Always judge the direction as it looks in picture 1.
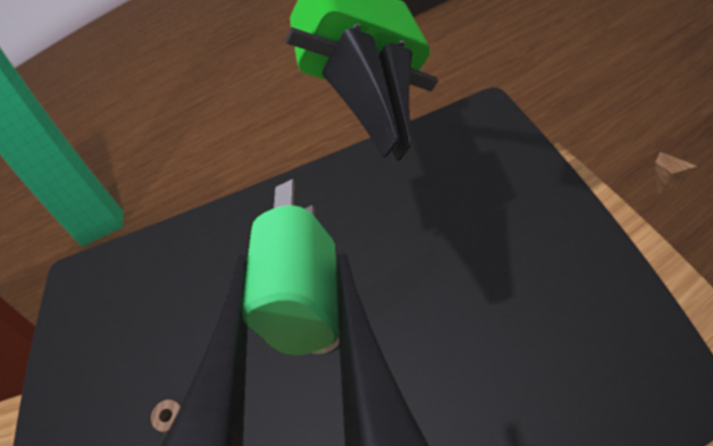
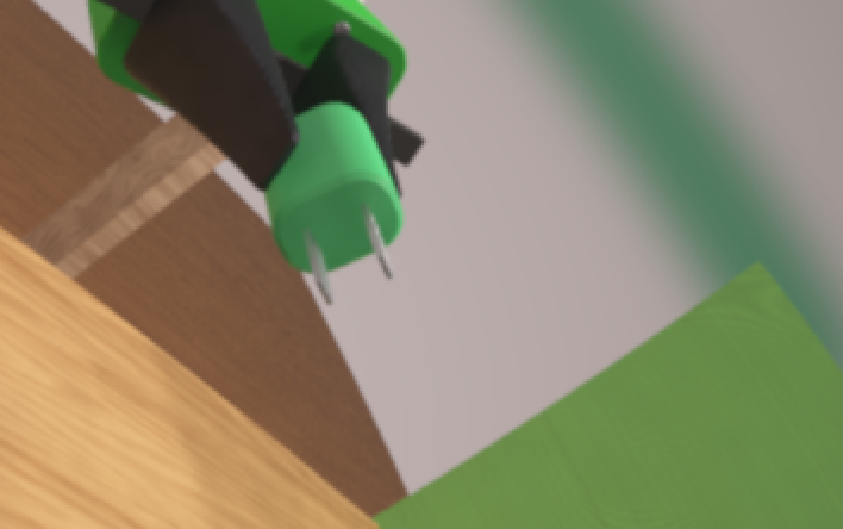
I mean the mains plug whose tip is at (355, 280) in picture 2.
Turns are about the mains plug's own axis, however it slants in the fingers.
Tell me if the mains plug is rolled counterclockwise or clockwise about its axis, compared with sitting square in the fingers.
Counterclockwise

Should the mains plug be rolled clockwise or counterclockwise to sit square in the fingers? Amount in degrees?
31 degrees clockwise
